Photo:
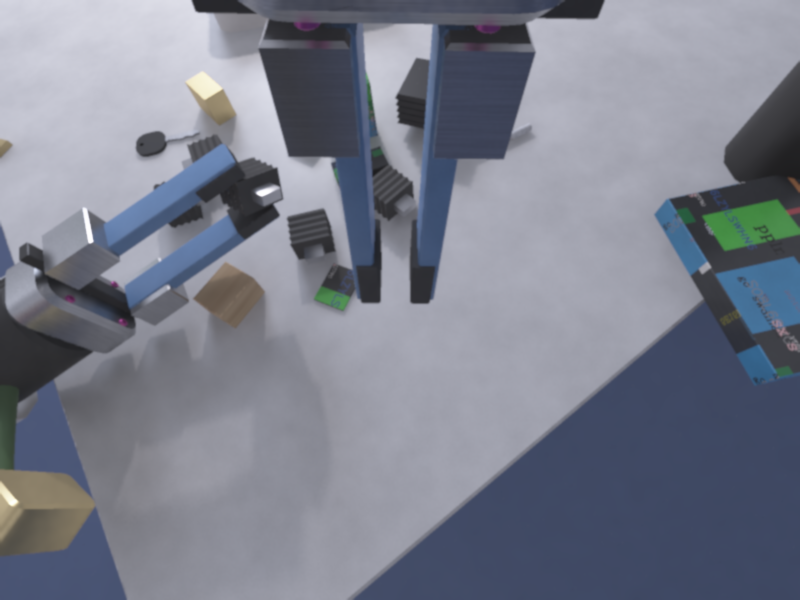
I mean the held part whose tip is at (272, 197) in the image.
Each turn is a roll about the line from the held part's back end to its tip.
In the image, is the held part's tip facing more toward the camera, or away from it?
Toward
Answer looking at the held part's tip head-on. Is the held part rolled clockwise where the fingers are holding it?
Yes
